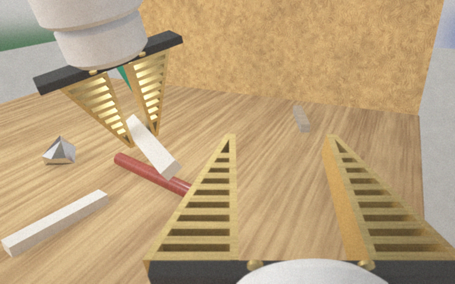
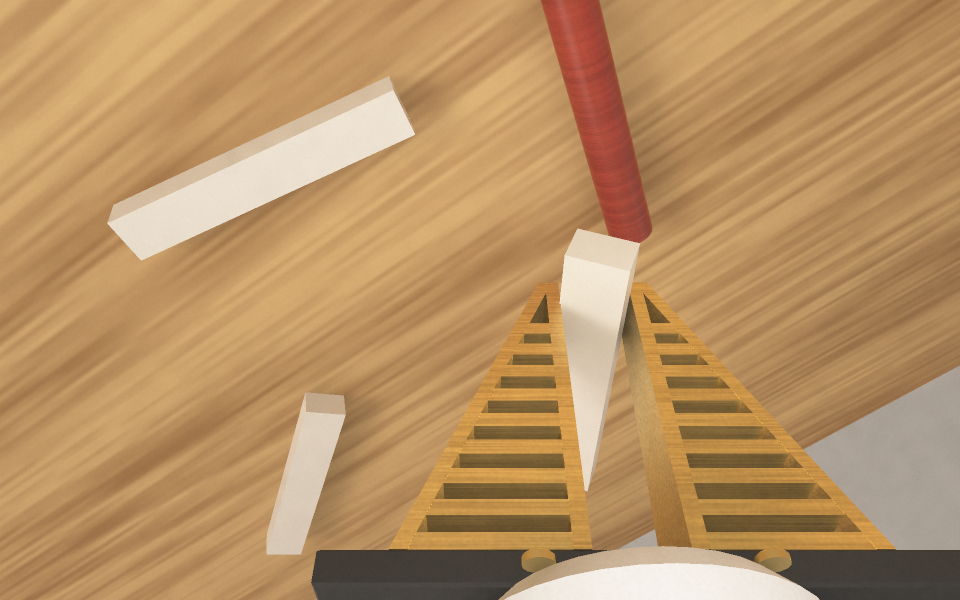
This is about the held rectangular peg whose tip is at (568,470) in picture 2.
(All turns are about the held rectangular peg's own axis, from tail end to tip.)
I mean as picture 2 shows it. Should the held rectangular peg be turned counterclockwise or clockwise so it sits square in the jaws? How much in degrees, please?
22 degrees counterclockwise
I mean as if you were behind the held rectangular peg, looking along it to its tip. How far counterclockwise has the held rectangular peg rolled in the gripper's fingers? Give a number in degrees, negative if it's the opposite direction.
-22
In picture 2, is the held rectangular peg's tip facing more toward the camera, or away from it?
away
